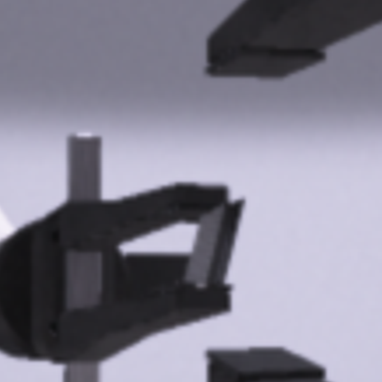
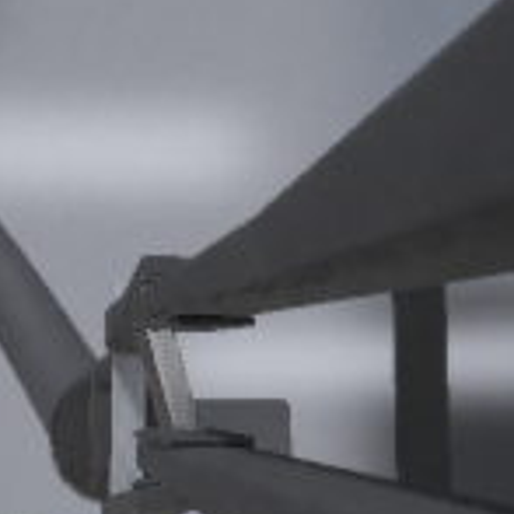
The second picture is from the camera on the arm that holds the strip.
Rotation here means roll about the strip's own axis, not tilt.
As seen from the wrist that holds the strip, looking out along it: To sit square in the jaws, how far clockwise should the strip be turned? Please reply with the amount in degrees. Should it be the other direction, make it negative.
16
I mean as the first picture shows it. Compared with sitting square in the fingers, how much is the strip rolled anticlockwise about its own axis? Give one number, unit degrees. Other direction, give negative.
-16
